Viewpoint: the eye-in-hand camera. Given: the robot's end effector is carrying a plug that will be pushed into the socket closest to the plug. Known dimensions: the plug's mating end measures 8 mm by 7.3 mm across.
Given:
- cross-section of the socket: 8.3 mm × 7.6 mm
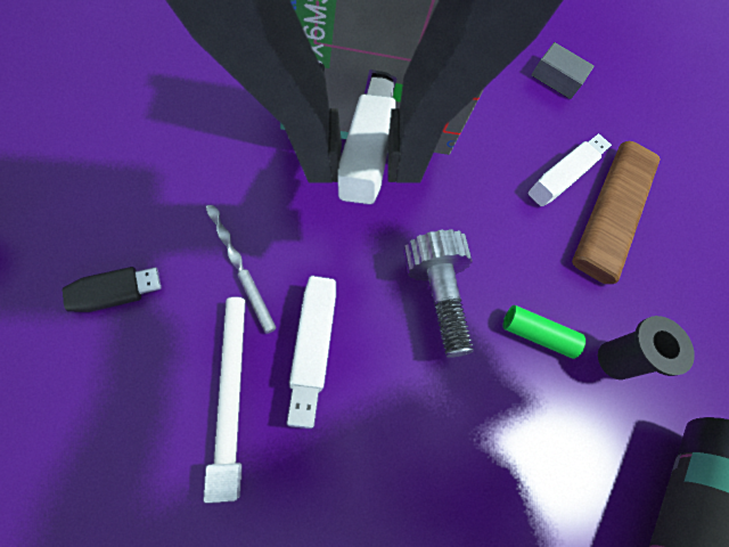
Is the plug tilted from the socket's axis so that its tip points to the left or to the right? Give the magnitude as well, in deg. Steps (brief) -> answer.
Tip at (382, 89)
30 mm back along its center line: (368, 145)
If it were straight, that would be at (378, 160)
The difference has a component of 11.4 px to the left
At about 3.27 px/mm, that's 11.4 / 3.27 = 3.5 mm
Its tail end leans asin(3.5 / 30) = 7° that way, so its tip points to the right
So: 7° right
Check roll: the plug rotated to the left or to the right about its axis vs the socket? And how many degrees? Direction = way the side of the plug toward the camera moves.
10° left
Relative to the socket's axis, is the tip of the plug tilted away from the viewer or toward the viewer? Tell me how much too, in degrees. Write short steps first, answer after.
If it were straight, the plug would be seen about 43° from end-on
It's seen about 33° from end-on
Its tail end leans 43 - 33 = 10° toward the viewer, so its tip points away from the viewer
So: 10° away
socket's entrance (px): (380, 84)
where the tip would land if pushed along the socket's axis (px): (382, 81)
